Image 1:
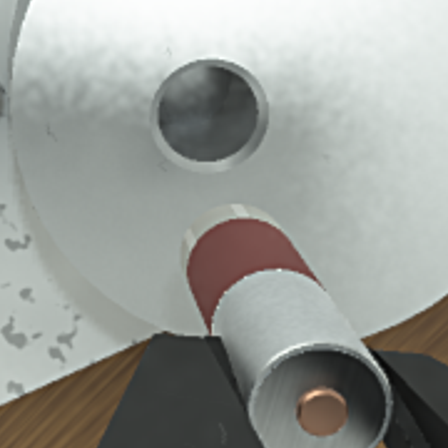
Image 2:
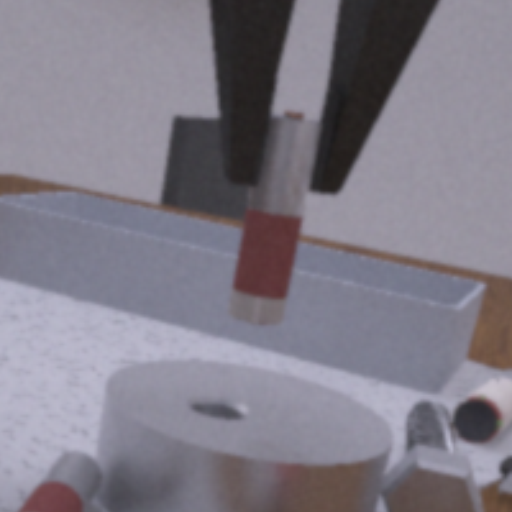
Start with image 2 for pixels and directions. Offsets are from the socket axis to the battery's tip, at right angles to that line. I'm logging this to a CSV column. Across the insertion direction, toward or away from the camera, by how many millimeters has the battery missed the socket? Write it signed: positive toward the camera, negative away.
12

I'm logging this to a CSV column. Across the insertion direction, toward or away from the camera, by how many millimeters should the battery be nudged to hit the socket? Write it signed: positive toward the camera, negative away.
-12

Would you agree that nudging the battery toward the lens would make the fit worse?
Yes

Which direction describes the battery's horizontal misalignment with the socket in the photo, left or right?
Right

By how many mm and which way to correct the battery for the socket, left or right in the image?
5 mm left

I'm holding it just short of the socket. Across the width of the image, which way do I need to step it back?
To the left.
